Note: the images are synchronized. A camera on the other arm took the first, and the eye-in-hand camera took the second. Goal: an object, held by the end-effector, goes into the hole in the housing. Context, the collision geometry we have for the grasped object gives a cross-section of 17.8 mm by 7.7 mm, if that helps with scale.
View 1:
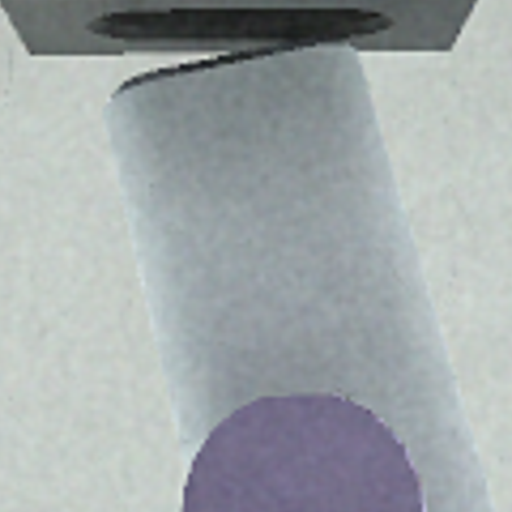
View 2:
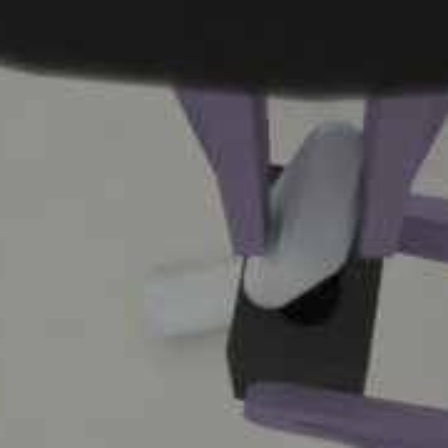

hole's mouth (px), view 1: (240, 25)
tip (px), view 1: (227, 69)
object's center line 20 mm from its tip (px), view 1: (304, 357)
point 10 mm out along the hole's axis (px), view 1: (241, 179)
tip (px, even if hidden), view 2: (279, 246)
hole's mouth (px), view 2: (312, 263)
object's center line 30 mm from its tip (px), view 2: (314, 210)
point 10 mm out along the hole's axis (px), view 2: (313, 234)
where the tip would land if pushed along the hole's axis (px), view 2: (279, 252)
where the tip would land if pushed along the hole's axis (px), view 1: (227, 40)
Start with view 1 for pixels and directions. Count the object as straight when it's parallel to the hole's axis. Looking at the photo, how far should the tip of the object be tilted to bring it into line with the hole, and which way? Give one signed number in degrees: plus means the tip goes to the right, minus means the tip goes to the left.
14°
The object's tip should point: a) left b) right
b
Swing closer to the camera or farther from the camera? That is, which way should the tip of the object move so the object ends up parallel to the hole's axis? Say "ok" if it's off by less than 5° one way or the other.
closer
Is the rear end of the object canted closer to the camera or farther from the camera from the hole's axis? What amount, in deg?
closer, 12°
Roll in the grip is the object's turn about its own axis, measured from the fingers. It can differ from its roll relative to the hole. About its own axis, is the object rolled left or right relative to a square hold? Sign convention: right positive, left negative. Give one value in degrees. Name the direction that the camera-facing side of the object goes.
14
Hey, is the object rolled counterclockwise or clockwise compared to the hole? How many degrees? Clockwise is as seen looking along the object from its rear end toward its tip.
clockwise, 4°
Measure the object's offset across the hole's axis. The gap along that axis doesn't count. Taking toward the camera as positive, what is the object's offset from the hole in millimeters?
-5.0 mm
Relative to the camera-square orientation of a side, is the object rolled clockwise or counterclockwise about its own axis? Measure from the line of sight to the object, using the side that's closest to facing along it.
clockwise
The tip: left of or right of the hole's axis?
left
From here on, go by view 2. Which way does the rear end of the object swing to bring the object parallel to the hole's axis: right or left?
left
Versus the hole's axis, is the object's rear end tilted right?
yes
